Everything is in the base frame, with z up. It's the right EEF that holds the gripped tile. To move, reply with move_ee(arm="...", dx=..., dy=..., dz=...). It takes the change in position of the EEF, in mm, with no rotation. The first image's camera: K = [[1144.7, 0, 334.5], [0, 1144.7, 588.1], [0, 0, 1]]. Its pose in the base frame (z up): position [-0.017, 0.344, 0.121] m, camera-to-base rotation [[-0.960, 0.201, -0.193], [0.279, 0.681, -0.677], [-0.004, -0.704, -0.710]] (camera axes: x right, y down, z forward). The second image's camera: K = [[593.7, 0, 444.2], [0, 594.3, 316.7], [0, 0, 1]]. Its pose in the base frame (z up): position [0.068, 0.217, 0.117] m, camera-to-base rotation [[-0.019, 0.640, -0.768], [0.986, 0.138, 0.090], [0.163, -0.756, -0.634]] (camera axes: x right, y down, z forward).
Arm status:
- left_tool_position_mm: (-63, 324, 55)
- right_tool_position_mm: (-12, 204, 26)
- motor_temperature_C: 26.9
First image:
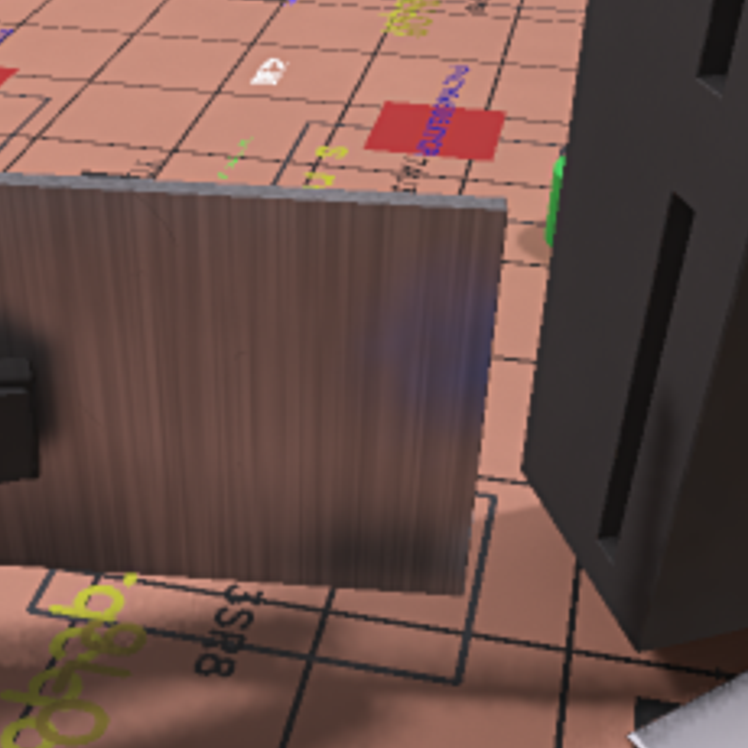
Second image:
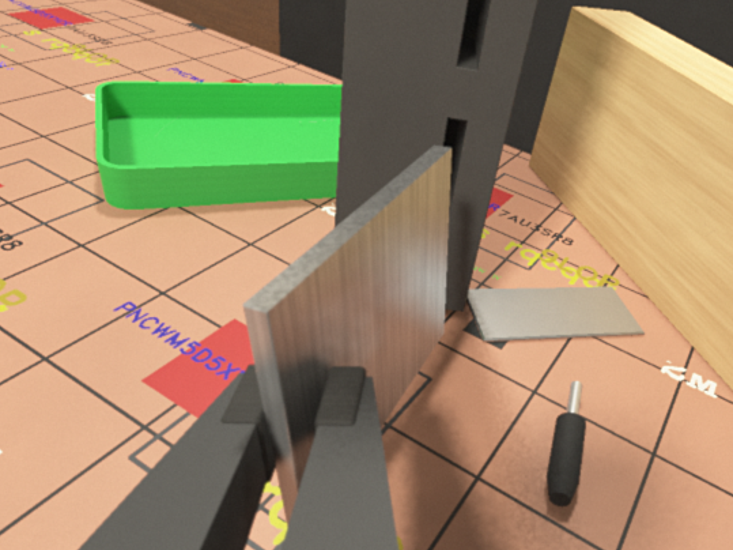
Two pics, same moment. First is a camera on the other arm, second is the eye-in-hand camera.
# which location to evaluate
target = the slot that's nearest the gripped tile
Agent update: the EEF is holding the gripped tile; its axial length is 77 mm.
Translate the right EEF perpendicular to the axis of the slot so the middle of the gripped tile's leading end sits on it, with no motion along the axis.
move_ee(arm="right", dx=0, dy=0, dz=-2)
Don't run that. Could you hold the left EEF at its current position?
move_ee(arm="left", dx=0, dy=0, dz=0)
